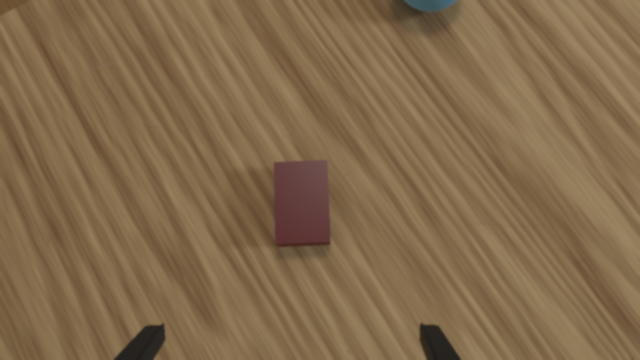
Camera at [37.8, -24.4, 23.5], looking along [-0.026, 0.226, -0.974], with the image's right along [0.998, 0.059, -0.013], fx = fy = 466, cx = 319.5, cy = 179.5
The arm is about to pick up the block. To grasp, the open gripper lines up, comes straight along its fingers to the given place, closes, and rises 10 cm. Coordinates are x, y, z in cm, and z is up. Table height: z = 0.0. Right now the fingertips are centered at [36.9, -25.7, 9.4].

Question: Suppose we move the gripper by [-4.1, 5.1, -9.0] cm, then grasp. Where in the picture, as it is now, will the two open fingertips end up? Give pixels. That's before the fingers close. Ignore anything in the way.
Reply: [158, 204] and [304, 203]

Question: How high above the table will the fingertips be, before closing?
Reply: 0.4 cm

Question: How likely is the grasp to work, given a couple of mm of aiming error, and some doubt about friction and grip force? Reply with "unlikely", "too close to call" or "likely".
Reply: unlikely

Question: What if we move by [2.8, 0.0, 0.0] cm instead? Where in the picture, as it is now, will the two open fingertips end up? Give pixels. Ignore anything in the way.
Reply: [260, 337] and [516, 337]

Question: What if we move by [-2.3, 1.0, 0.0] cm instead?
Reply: [91, 292] and [340, 292]
